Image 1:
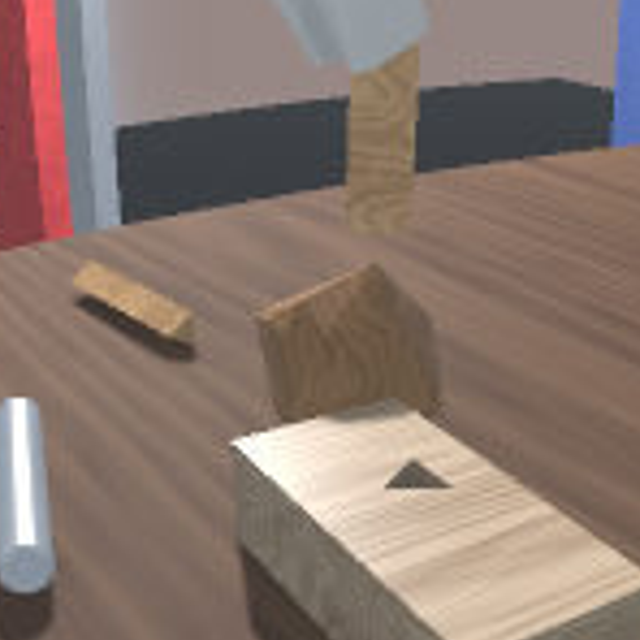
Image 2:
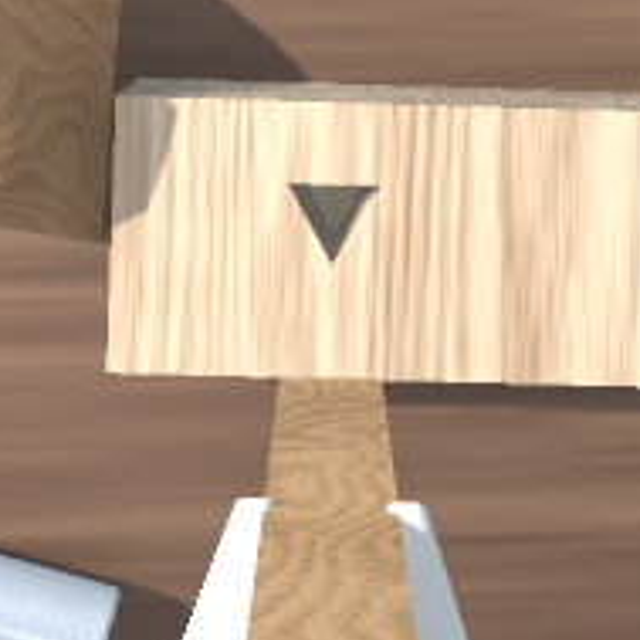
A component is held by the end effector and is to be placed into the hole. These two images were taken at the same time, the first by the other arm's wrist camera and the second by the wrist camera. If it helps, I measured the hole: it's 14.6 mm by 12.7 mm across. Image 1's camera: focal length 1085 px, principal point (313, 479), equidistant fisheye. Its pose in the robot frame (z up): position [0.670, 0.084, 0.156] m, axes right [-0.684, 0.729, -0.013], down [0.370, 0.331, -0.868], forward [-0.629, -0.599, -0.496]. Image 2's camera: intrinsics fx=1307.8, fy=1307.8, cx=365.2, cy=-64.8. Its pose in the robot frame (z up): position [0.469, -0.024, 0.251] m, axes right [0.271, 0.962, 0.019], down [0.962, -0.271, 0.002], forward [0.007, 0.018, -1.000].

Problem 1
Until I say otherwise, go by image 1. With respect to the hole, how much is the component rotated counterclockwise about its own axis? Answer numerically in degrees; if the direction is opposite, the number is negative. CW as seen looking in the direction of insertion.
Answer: 0

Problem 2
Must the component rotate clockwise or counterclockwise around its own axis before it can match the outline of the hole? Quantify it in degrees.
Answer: 0°

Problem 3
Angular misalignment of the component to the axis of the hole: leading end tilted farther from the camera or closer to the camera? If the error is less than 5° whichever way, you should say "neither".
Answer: neither

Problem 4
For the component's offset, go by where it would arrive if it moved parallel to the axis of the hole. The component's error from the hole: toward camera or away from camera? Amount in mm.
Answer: Toward camera, 6.0 mm.

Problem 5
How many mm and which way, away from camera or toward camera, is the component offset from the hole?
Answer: 6.0 mm toward the camera.

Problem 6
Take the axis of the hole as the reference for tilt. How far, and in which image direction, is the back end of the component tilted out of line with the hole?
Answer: 2° to the right

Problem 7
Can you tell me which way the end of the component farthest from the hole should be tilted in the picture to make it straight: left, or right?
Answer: Left
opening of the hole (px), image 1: (416, 478)
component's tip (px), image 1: (376, 228)
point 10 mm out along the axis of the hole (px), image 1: (418, 436)
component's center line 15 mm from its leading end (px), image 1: (380, 149)
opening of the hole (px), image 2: (334, 212)
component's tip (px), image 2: (329, 407)
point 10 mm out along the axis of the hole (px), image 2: (334, 226)
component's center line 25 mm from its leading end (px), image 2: (329, 491)
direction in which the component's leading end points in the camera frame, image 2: [-0.03, 0.04, 1.00]
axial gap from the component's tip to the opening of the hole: 5.62 cm
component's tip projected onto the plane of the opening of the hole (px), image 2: (332, 279)
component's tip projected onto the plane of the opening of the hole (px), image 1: (373, 491)
